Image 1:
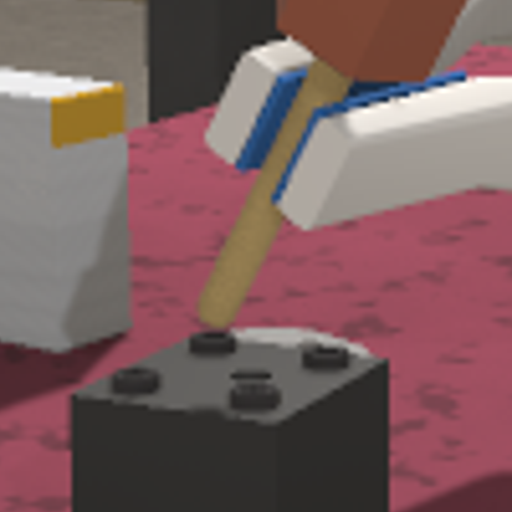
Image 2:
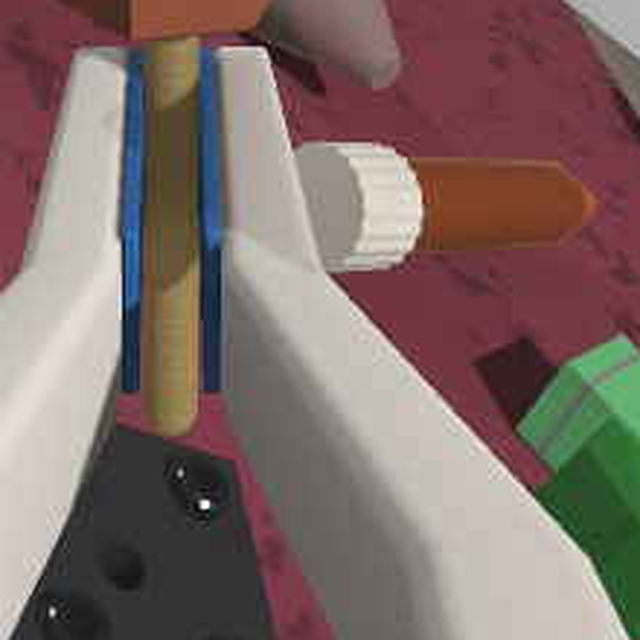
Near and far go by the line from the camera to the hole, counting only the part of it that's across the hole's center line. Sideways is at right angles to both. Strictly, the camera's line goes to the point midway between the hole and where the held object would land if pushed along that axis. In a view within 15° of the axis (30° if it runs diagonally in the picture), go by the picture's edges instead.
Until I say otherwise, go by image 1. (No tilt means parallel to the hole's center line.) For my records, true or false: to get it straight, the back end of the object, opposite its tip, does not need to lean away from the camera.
False
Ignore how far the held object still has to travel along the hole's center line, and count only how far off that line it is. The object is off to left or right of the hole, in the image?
Left
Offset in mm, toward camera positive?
5.5 mm
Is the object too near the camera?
Yes
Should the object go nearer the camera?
No
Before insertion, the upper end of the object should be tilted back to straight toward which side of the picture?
Left
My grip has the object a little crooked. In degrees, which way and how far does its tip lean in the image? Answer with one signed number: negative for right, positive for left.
22°
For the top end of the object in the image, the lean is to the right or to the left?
right
